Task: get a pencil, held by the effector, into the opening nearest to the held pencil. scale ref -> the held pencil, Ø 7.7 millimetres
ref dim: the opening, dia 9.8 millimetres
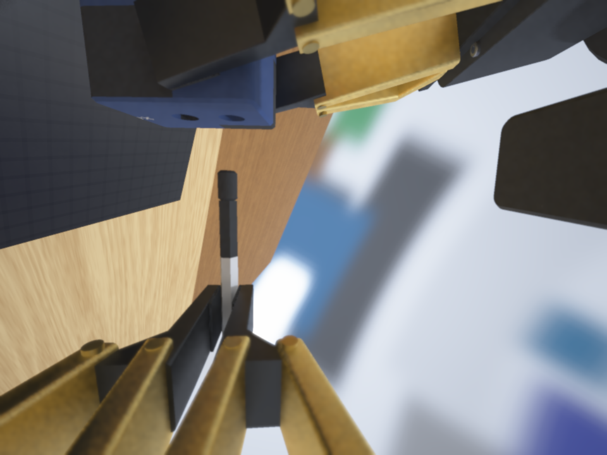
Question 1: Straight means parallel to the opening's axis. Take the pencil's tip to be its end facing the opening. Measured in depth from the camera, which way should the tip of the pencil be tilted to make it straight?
Toward the camera

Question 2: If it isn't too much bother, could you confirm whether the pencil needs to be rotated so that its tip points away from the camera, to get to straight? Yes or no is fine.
No

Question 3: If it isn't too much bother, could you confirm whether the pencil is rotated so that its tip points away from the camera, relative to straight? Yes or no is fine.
Yes

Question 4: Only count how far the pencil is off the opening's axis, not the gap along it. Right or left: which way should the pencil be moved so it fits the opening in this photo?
right

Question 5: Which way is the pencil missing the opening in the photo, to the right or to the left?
It's missing it to the left.

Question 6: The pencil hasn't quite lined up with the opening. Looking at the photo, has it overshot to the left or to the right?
It has overshot to the left.
